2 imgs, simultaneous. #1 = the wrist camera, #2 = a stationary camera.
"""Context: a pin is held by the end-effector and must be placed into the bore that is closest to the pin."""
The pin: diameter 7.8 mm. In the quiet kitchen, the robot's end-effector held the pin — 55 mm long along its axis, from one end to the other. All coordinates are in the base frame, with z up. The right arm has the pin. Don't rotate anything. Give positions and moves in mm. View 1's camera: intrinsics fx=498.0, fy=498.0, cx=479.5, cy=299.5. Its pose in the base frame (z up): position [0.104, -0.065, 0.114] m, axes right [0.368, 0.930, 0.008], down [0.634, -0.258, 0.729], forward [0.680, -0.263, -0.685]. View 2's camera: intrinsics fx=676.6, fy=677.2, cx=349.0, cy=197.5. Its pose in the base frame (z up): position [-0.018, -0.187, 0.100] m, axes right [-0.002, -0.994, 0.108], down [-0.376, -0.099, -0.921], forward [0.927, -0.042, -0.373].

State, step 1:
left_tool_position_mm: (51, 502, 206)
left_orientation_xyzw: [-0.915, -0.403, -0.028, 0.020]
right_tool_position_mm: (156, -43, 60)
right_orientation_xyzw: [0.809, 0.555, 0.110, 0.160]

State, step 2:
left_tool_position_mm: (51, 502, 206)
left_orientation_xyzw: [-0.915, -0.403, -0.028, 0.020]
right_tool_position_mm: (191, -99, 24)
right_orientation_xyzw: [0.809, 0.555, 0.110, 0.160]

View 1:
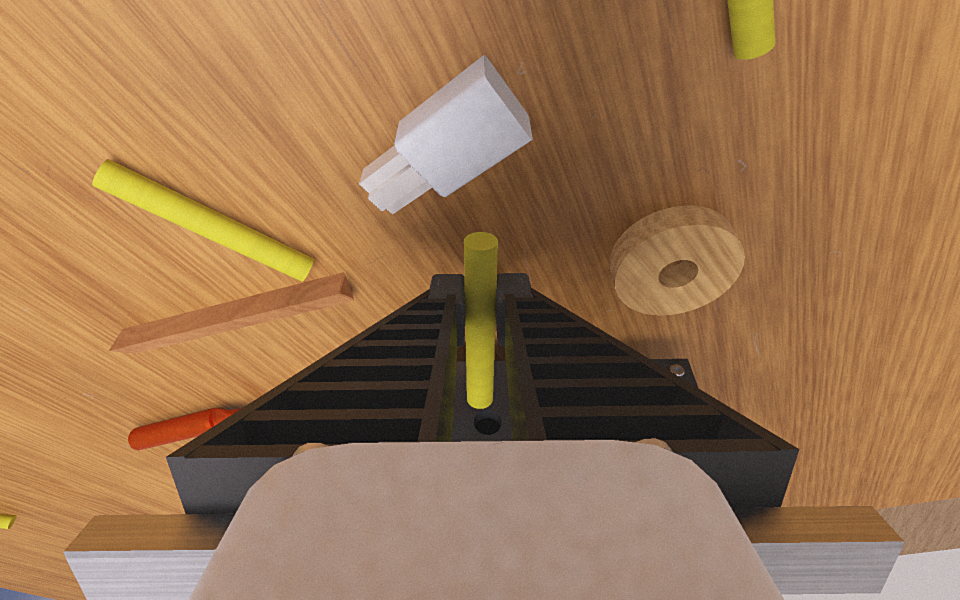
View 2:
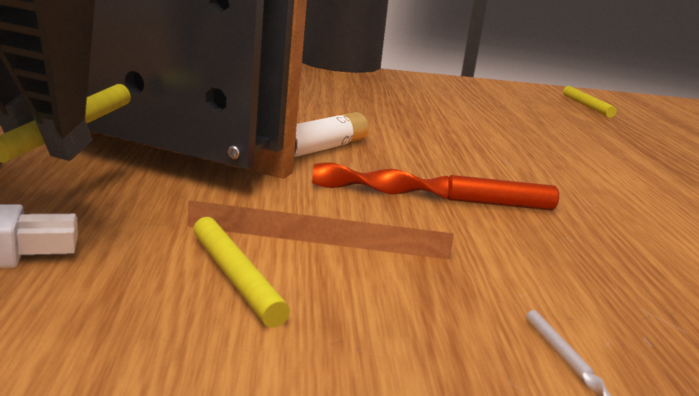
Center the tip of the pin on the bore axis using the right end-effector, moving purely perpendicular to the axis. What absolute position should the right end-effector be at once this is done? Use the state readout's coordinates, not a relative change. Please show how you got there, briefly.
Now at (191, -99, 24)
Move by (1, 2, 2)
x: 191 + 1 = 192
y: -99 + 2 = -97
z: 24 + 2 = 26
=> (192, -97, 26)
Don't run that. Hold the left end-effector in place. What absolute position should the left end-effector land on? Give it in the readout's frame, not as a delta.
(51, 502, 206)
